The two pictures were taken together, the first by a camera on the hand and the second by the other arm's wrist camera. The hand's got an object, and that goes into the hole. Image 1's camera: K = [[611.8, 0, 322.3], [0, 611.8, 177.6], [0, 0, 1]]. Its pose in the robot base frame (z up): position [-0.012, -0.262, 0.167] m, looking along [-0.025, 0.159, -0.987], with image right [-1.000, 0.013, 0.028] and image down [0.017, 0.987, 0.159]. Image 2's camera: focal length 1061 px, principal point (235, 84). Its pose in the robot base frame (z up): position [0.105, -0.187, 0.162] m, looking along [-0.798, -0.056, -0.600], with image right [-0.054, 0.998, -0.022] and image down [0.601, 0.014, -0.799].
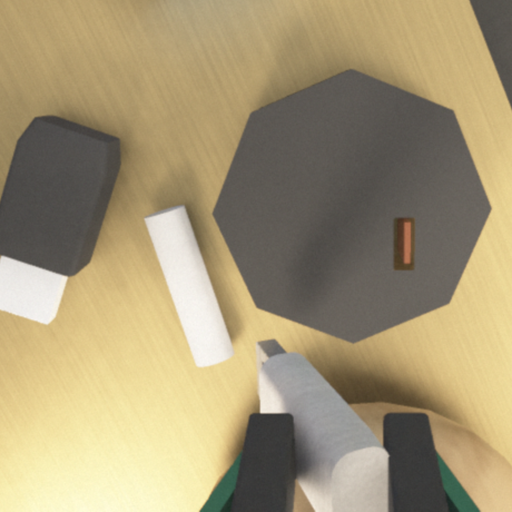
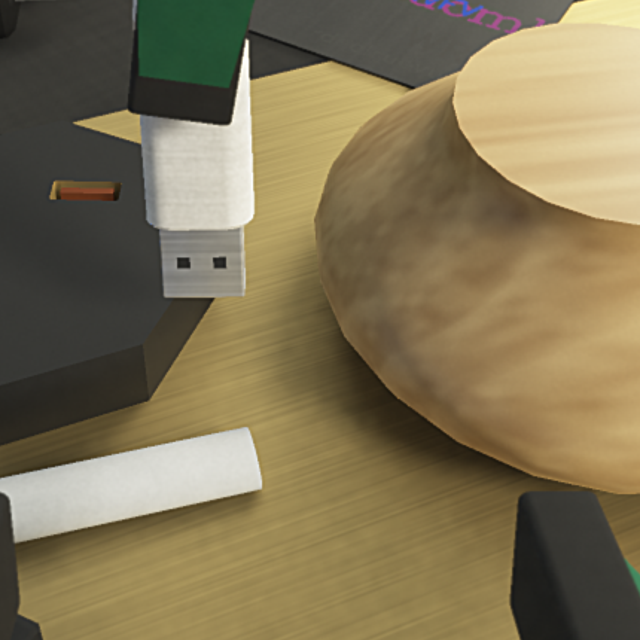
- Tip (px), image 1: (266, 366)
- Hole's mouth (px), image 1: (404, 244)
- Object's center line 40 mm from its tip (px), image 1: (339, 465)
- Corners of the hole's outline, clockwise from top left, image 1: (393, 217), (415, 217), (414, 270), (393, 270)
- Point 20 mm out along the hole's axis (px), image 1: (420, 271)
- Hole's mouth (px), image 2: (85, 190)
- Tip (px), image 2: (205, 291)
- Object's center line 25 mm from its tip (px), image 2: (196, 132)
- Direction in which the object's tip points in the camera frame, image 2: [0.04, 0.96, 0.29]
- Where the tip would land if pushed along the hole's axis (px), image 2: (207, 332)
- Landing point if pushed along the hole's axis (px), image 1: (269, 347)
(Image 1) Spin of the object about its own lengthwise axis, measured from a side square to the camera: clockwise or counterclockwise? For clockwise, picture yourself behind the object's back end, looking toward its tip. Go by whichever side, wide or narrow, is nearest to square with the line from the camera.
Clockwise
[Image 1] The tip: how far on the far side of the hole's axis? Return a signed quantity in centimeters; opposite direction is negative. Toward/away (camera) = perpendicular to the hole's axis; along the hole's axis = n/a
2.01
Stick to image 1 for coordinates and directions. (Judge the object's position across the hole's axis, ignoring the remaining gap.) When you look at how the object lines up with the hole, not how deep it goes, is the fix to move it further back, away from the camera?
No
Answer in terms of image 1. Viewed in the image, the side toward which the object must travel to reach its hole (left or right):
Right
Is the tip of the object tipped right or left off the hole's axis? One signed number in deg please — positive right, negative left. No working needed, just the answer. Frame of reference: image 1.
-20.3
